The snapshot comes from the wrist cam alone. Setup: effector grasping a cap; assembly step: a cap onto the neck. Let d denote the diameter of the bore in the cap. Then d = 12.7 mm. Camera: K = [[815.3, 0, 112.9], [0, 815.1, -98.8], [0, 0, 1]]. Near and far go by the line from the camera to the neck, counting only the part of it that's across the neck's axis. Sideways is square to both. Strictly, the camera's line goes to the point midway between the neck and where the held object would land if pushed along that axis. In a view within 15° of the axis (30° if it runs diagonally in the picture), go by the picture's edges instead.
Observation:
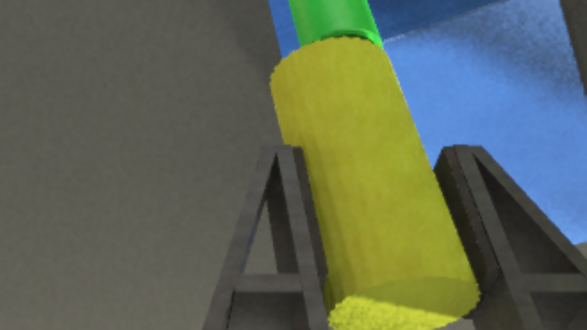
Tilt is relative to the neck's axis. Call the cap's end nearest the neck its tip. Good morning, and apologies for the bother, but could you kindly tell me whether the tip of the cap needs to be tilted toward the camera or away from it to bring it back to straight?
Away
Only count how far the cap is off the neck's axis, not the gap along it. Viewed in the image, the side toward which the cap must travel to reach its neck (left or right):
Right
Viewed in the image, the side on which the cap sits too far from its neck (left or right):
Left
